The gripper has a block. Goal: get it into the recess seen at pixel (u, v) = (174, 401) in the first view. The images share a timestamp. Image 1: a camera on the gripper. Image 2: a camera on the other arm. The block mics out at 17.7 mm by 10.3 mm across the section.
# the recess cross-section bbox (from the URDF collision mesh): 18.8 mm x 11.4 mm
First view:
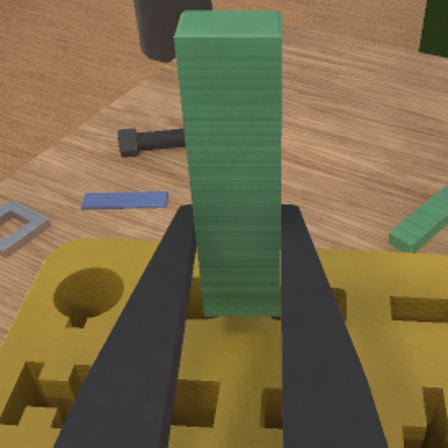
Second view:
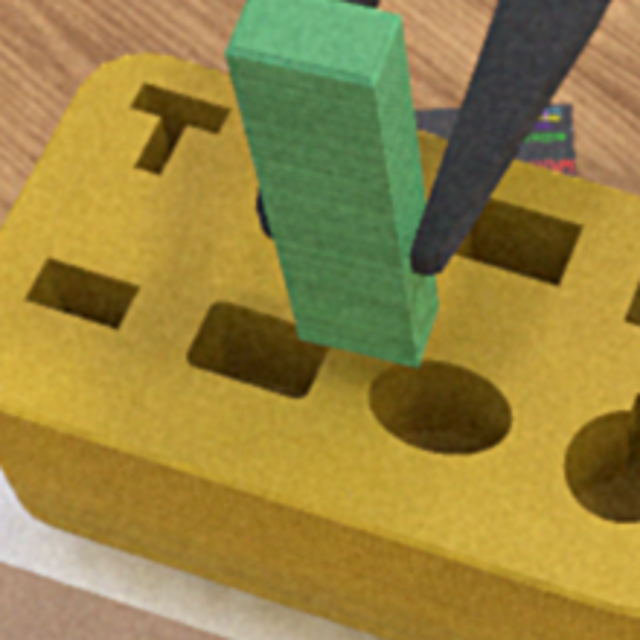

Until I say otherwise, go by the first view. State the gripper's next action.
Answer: Roll the block 4° clockwise, as seen from its top. Move the block 18.0 mm left and 20.3 mm to the near side. Then slide it straight in.

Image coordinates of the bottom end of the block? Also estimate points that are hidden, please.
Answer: (243,302)

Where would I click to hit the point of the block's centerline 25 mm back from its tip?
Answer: (239,222)

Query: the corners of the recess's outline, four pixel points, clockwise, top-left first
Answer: (138,376), (220,381), (213,428), (125,422)

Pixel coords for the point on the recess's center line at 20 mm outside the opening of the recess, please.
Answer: (163,343)

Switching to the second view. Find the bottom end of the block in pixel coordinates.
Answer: (370,325)

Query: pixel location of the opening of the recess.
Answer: (512,238)

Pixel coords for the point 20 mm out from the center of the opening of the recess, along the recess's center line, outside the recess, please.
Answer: (509,162)

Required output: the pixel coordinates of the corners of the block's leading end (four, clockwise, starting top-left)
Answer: (326,286), (433,312), (415,364), (306,338)

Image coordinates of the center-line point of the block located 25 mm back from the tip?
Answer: (352,234)

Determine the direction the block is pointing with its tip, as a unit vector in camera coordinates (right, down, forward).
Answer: [0.00, 0.43, 0.90]

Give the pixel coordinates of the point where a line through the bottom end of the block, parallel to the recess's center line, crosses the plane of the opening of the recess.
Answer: (373,346)

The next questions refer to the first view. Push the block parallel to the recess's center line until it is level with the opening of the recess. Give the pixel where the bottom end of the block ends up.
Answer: (244,318)
